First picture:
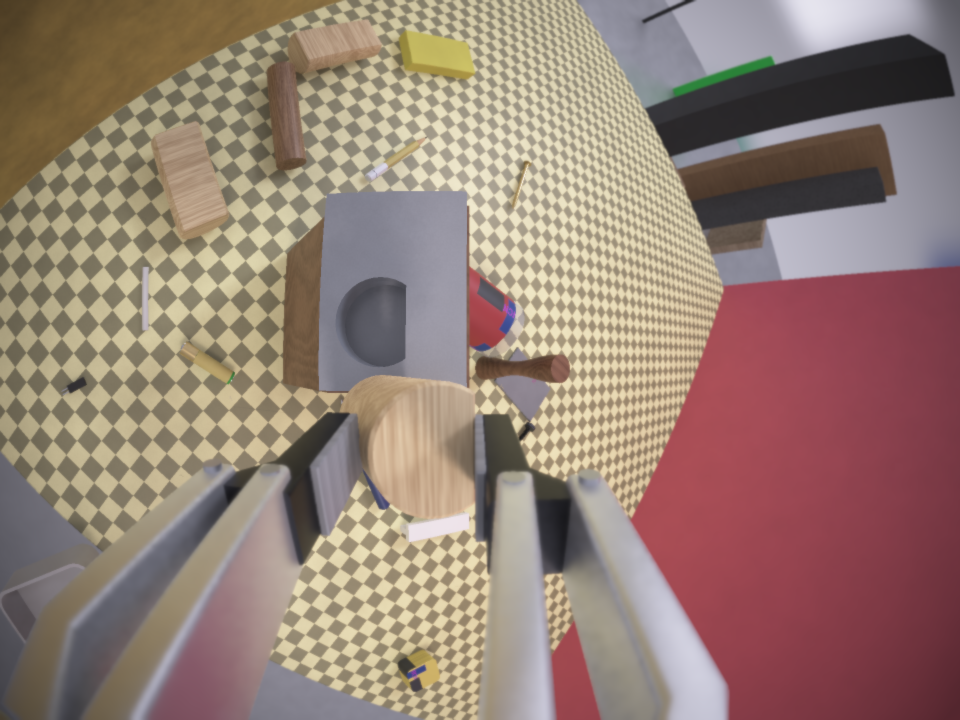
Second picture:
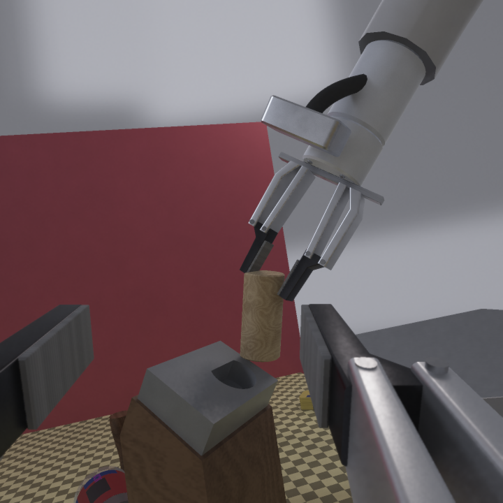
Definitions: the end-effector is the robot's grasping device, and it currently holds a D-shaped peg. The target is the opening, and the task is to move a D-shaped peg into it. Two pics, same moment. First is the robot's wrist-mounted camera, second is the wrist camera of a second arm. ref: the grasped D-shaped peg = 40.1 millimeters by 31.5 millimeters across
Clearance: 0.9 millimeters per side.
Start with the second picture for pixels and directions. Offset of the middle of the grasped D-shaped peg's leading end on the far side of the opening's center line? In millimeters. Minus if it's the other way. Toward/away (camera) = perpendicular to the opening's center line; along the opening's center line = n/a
42
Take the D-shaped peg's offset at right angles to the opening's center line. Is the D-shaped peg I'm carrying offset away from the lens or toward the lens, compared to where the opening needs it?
It's offset away from the lens.
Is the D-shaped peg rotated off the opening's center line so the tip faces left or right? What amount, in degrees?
Right, 18°
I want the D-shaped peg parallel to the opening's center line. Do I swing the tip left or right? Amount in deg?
Left, 18°
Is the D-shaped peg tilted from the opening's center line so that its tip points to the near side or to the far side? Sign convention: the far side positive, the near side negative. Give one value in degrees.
-7
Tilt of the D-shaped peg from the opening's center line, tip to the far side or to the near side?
Near side
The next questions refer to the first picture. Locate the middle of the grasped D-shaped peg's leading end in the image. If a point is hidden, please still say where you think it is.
x=382, y=419
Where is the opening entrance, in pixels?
x=379, y=321
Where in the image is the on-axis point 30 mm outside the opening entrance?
x=368, y=314
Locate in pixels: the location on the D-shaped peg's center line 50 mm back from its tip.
x=411, y=436
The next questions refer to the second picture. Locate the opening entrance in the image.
x=233, y=372
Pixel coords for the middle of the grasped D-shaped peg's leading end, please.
x=259, y=355
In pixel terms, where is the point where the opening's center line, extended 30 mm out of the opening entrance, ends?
x=245, y=343
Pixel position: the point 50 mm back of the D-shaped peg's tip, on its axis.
x=261, y=303
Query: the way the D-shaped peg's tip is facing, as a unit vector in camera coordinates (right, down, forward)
[-0.05, 1.00, 0.07]
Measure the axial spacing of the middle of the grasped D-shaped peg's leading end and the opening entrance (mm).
4 mm
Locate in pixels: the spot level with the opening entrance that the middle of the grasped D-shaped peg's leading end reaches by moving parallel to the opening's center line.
x=257, y=358
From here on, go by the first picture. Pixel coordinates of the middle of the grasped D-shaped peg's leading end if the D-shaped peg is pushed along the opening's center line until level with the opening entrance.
x=383, y=418
